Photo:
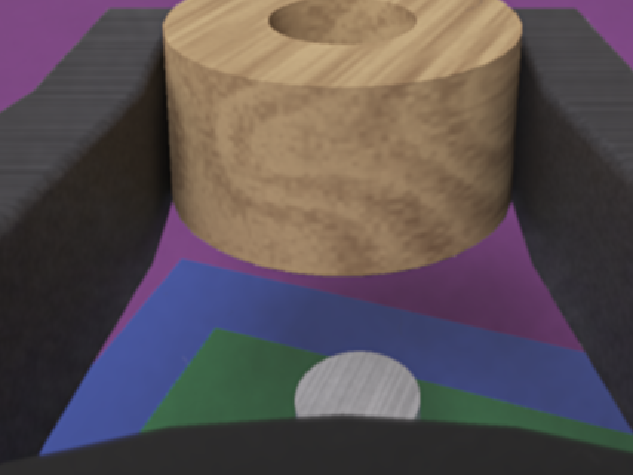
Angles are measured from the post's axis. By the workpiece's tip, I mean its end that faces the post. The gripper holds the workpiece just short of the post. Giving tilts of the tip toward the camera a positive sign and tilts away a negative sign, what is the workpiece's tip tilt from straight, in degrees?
+7°
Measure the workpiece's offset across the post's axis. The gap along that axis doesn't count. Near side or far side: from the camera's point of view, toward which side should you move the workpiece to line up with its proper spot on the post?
Near side
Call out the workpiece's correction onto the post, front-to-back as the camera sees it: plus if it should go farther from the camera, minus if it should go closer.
-5.0 mm
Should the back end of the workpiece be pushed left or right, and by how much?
Left, 3°
